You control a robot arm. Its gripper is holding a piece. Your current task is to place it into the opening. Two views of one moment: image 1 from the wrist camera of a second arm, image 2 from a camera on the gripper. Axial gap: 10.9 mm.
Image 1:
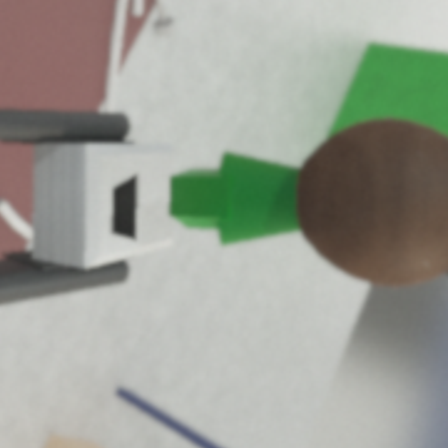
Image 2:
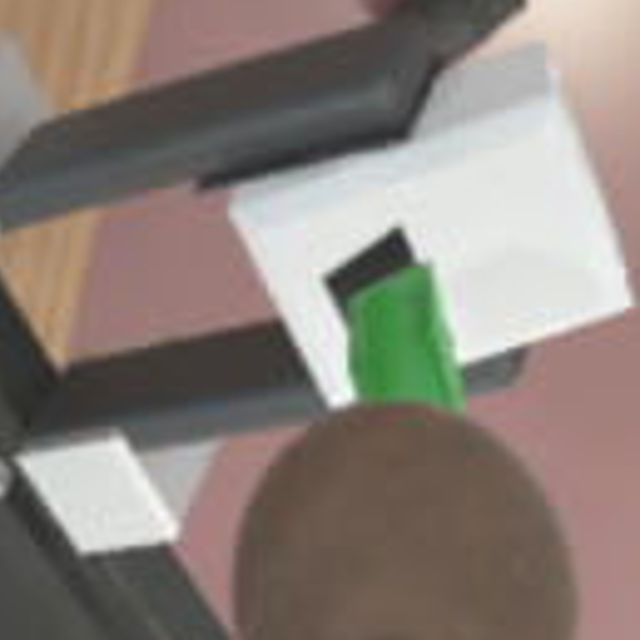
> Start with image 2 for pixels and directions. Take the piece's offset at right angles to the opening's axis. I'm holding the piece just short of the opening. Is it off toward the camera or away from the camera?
It's off toward the camera.
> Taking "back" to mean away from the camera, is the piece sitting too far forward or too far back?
too far forward
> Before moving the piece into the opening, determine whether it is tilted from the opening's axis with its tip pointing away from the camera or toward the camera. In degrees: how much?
Away, 3°
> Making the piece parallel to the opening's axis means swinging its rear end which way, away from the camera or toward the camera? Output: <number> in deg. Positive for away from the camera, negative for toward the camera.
3
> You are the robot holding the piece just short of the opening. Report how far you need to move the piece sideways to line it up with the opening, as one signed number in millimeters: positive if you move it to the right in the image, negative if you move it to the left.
-1.9 mm
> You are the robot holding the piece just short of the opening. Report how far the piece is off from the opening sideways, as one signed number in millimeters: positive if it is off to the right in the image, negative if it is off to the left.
+1.9 mm
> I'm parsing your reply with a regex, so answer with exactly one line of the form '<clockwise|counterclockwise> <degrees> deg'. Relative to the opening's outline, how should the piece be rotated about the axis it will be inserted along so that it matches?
counterclockwise 9 deg
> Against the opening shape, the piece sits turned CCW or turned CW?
CW
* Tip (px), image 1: (177, 197)
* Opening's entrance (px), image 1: (124, 209)
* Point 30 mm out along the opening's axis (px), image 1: (260, 222)
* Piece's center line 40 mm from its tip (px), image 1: (392, 201)
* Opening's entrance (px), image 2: (384, 301)
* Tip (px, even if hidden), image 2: (404, 325)
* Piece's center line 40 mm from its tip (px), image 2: (406, 609)
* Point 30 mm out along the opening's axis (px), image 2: (380, 491)
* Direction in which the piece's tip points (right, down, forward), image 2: [-0.09, -0.54, 0.84]
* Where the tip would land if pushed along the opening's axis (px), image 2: (404, 265)
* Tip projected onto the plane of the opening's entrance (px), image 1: (133, 193)
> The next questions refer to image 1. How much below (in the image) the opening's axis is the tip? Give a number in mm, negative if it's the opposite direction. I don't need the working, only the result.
-3.5
